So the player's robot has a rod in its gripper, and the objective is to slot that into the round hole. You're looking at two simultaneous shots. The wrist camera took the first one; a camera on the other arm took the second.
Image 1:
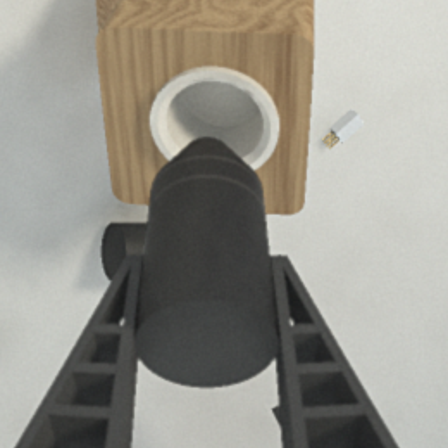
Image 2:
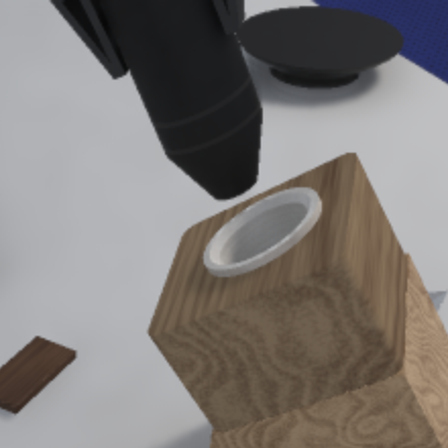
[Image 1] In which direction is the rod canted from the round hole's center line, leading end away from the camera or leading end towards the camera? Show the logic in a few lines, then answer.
Leading end at (206, 157)
50 mm back along its center line: (206, 302)
If it were straight, that would be at (172, 301)
The difference has a component of 5.1 px towards the camera
At about 3.25 px/mm, that's 5.1 / 3.25 = 1.6 mm
Its back end leans asin(1.6 / 50) = 2° that way, so its leading end points away from the camera
Final answer: Away
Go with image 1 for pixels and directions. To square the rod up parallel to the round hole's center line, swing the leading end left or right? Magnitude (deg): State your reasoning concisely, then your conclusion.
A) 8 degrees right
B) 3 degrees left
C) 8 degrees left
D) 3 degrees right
Leading end at (206, 157)
50 mm back along its center line: (206, 302)
If it were straight, that would be at (172, 301)
The difference has a component of 33.5 px right
At about 5.03 px/mm, that's 33.5 / 5.03 = 6.7 mm
Its back end leans asin(6.7 / 50) = 8° that way, so its leading end points left
Final answer: A
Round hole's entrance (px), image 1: (213, 127)
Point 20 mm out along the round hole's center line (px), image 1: (203, 172)
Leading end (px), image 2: (235, 187)
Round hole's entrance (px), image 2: (259, 228)
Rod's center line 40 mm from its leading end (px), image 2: (177, 41)
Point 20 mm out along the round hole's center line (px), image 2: (223, 166)
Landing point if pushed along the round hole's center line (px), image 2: (258, 228)
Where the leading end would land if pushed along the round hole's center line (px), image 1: (213, 128)
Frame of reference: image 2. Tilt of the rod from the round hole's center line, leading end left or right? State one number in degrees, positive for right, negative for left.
-7
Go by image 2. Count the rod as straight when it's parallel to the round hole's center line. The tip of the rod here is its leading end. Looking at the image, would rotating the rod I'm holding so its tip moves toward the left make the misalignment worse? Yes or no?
Yes
